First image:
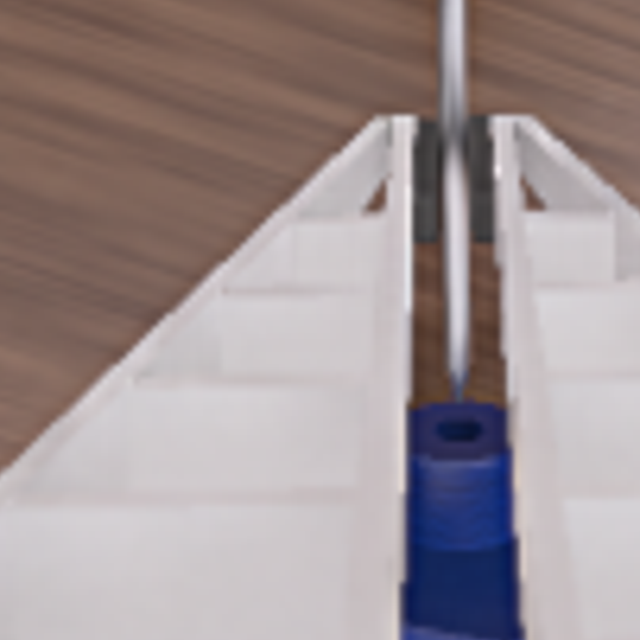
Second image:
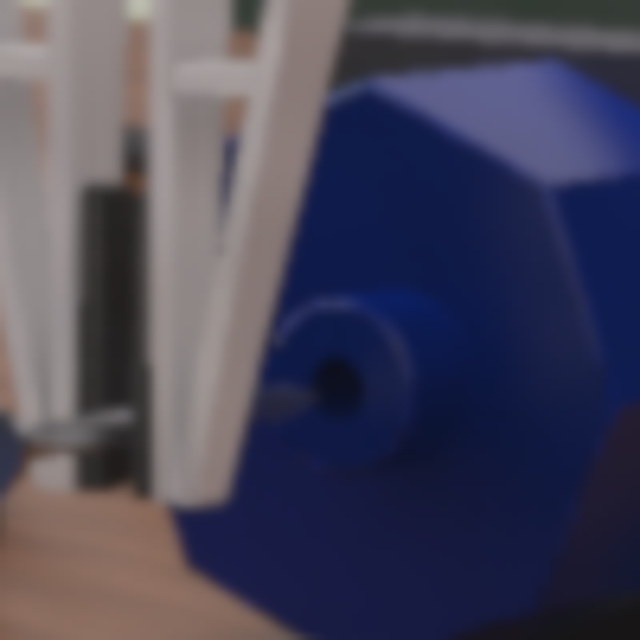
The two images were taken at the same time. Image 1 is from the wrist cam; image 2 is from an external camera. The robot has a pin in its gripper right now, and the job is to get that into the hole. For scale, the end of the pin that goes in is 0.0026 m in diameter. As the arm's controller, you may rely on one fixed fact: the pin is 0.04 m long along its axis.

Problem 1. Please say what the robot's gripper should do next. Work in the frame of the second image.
It's lined up and straight, so push it straight in.
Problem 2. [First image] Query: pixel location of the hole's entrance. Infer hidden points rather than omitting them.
[458, 430]
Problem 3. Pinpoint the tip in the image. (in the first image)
[458, 401]
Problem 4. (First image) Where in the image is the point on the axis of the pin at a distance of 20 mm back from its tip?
[454, 191]
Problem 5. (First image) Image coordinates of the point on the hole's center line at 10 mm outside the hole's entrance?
[457, 327]
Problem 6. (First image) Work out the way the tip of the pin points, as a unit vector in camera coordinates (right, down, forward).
[0.02, 0.97, 0.24]
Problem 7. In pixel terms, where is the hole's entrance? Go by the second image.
[337, 388]
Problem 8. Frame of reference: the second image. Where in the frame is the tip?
[316, 397]
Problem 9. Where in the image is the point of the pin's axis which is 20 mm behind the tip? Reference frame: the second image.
[160, 422]
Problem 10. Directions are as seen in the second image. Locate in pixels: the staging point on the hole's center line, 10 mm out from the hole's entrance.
[260, 400]
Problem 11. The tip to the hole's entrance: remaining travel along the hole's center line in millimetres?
3 mm
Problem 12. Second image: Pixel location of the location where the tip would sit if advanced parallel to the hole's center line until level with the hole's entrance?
[337, 393]
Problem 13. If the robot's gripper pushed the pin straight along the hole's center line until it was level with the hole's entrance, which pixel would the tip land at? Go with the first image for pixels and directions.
[458, 428]
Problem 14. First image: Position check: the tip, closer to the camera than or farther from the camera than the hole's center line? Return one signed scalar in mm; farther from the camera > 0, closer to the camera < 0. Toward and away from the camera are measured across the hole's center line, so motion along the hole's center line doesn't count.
0
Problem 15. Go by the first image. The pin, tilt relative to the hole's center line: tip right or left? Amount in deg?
0.1° right
